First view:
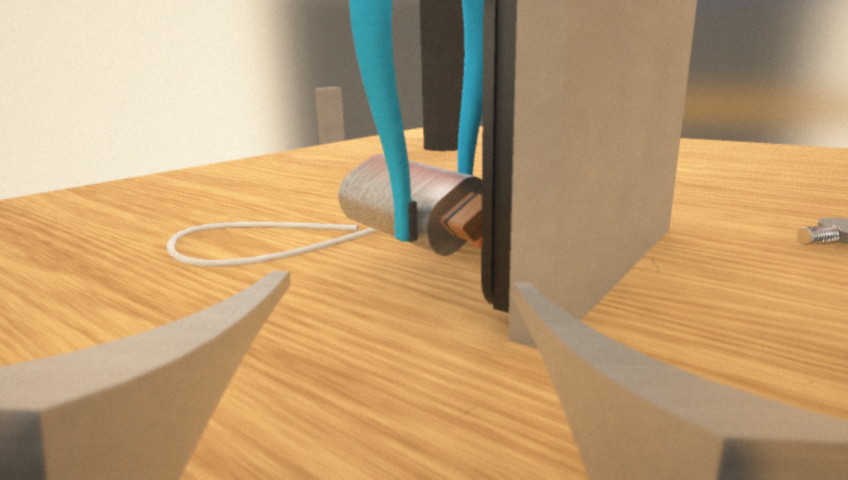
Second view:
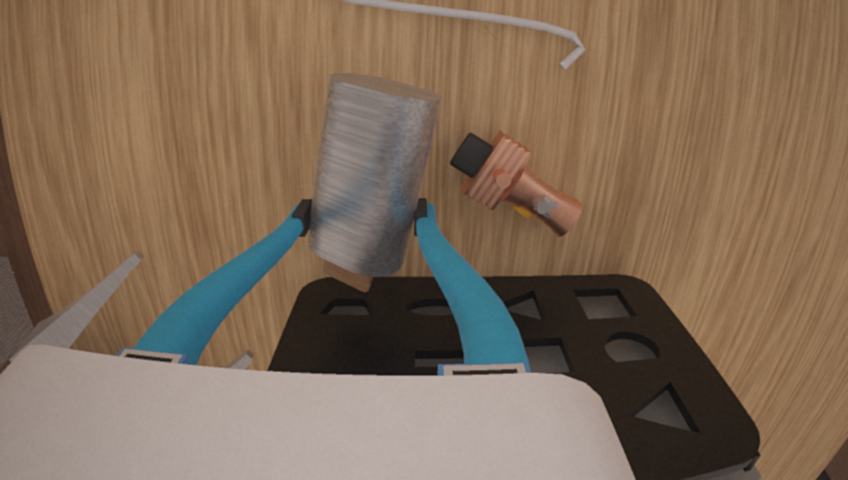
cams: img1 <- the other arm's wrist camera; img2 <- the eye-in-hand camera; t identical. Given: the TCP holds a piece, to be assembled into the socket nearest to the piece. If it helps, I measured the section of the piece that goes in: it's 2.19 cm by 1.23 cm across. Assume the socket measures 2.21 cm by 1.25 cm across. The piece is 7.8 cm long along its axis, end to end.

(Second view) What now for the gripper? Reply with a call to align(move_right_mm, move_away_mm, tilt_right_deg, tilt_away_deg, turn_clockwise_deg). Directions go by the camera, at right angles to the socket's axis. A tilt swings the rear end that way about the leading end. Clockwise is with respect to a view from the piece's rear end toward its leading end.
align(-2.9, 2.5, -11, 5, -25)
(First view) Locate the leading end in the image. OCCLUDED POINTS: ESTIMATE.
(481, 222)
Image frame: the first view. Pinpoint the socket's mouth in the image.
(511, 235)
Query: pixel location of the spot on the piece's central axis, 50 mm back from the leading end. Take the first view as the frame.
(404, 198)
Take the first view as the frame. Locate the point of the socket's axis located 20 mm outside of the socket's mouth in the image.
(469, 228)
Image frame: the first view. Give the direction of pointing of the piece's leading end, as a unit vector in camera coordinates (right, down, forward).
[0.67, 0.26, -0.69]
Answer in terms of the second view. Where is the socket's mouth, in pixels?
(347, 306)
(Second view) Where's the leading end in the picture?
(351, 276)
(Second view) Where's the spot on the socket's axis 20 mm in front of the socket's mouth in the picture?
(343, 265)
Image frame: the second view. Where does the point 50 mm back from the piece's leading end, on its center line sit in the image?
(370, 161)
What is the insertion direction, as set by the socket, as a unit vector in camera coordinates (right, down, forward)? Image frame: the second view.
[-0.01, 0.90, 0.43]
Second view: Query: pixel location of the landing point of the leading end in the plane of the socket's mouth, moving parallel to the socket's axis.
(354, 309)
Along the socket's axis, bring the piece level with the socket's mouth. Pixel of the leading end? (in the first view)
(515, 228)
